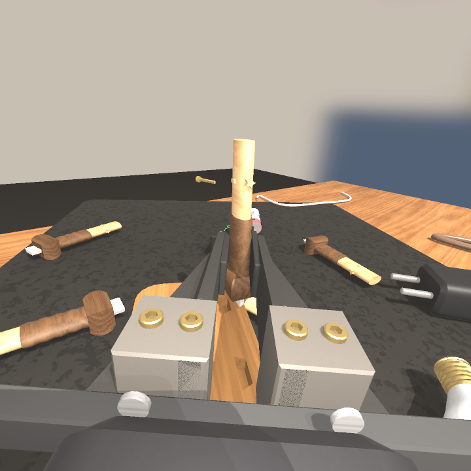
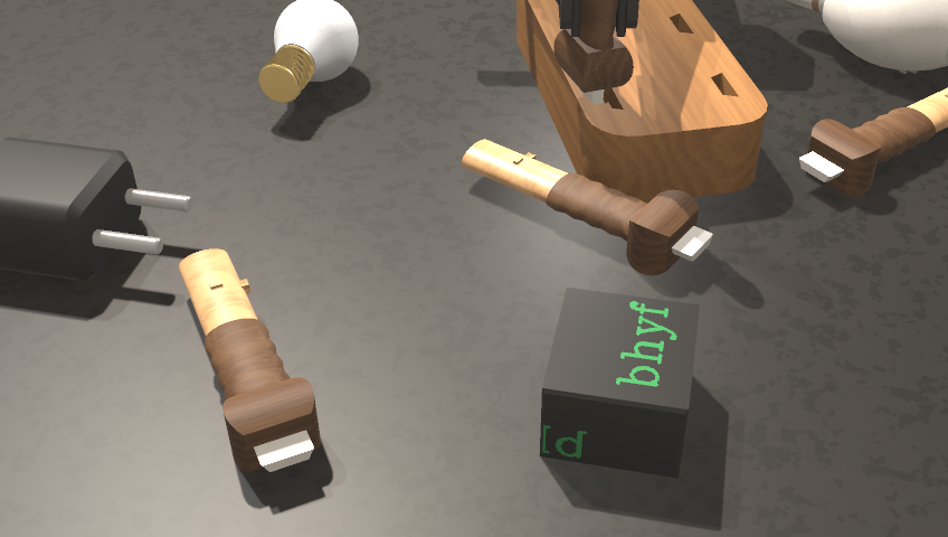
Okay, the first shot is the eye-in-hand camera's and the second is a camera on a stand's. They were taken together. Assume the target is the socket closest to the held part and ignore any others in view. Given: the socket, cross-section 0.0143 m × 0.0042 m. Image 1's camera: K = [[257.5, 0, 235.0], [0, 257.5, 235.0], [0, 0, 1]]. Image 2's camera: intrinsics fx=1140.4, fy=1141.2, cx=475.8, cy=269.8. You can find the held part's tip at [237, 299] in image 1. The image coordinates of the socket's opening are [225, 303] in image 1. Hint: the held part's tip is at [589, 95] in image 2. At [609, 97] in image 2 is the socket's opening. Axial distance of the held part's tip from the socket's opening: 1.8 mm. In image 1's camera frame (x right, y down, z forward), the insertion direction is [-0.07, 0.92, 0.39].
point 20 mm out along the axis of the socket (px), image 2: [614, 35]

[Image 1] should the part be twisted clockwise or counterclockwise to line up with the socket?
clockwise
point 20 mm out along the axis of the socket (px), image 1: [227, 269]

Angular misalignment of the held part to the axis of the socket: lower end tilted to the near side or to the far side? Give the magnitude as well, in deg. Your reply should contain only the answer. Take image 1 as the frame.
1° to the far side
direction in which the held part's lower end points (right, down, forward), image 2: [-0.02, 0.78, 0.63]
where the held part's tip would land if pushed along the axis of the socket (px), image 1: [237, 302]

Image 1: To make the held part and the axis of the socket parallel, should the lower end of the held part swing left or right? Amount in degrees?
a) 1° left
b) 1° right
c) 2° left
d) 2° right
c

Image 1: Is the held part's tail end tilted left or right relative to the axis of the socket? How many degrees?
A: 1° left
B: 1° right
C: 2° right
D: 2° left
D

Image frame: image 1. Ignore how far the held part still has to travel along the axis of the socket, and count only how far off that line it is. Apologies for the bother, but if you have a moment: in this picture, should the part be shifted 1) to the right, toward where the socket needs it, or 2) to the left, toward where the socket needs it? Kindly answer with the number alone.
2
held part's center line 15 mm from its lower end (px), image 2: [593, 48]
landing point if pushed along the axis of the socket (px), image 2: [588, 100]
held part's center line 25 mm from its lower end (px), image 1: [239, 255]
